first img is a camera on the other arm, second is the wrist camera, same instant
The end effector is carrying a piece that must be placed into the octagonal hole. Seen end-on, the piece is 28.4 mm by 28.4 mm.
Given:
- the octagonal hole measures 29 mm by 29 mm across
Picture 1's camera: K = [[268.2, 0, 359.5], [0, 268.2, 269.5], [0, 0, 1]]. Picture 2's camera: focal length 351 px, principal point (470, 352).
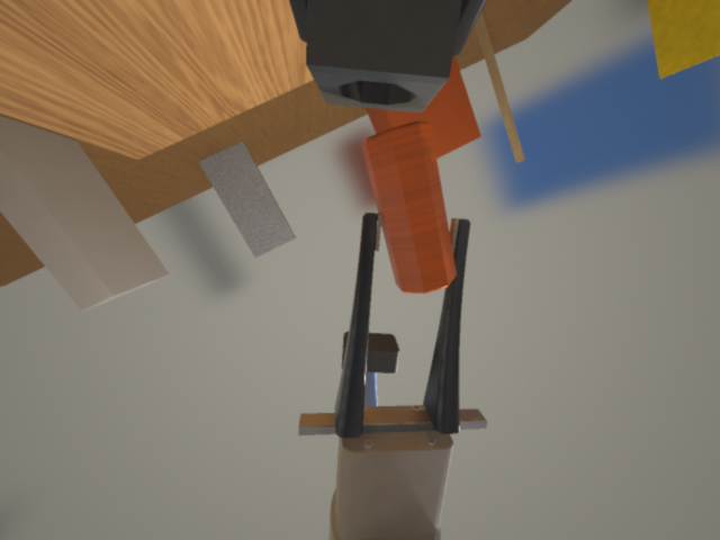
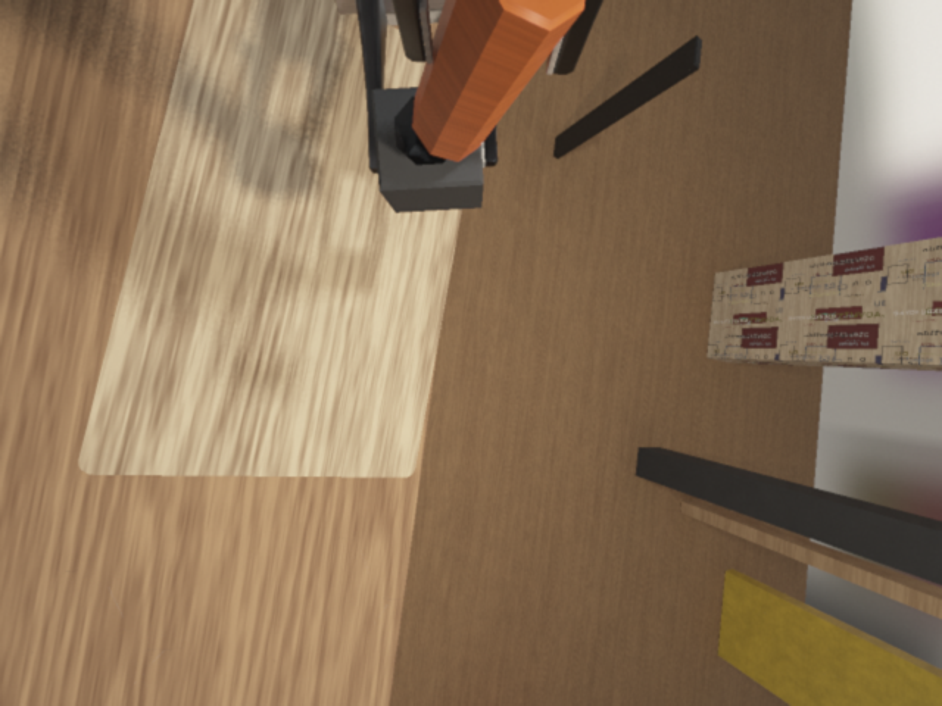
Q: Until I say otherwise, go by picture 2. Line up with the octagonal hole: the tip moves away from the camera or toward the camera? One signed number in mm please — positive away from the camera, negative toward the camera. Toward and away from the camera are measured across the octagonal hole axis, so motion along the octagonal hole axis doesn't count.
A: 6
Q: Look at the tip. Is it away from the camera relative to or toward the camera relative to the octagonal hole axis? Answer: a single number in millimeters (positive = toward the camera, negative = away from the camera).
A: 6
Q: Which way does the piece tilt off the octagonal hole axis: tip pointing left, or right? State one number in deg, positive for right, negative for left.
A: -20
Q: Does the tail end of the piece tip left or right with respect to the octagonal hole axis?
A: right
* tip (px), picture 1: (394, 132)
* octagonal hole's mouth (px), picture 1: (375, 94)
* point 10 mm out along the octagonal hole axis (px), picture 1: (373, 122)
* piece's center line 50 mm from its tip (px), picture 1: (417, 241)
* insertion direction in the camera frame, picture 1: [0.09, -0.94, -0.32]
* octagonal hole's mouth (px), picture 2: (427, 130)
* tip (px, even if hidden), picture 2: (447, 124)
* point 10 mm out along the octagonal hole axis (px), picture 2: (424, 117)
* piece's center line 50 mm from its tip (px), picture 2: (496, 28)
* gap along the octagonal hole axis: 12 mm
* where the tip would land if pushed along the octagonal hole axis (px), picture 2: (449, 139)
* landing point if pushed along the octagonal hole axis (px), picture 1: (397, 99)
